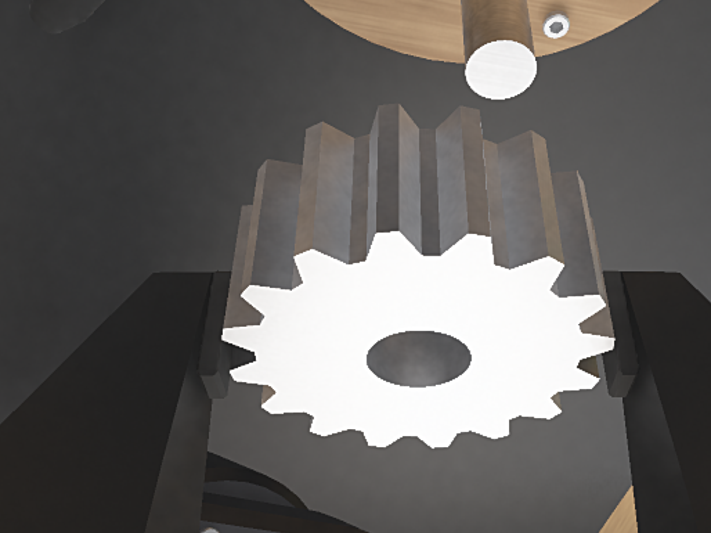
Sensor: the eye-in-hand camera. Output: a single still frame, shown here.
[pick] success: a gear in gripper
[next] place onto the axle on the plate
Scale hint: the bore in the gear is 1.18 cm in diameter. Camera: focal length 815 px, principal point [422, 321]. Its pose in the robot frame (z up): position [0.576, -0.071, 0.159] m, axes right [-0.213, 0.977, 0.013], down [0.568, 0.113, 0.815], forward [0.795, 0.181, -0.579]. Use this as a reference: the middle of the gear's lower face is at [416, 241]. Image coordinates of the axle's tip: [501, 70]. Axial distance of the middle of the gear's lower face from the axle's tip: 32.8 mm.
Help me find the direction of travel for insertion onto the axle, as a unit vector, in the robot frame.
[0.00, 0.00, -1.00]

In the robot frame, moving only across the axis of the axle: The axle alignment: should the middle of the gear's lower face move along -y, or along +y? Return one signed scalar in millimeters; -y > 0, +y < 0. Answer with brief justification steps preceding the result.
Move right ≈ 12.7 mm, along [-0.30, 0.96, 0.00]
Move farther from the camera ≈ 1.0 mm, along [0.96, 0.30, 0.00]
y: 12.7 × 0.96 + 1.0 × 0.3 = 12.5 mm
Answer: -12.5

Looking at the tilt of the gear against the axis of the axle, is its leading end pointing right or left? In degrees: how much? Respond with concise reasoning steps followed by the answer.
Leading end at [416, 241]
10 mm back along its center line: [417, 306]
If it were straight, that would be at [417, 306]
The difference has a component of 0.3 px right
At about 8.56 px/mm, that's 0.3 / 8.56 = 0.0 mm
Its tail end leans asin(0.0 / 10) = 0° that way
Answer: 0 degrees

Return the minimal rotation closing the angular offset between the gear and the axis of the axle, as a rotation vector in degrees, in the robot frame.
[0, 0, 0]
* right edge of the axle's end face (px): [536, 68]
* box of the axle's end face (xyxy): [466, 40, 536, 99]
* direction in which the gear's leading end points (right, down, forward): [-0.02, -0.81, 0.58]
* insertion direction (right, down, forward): [-0.01, -0.82, 0.58]
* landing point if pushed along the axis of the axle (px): [414, 71]
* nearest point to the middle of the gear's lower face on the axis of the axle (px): [519, 239]
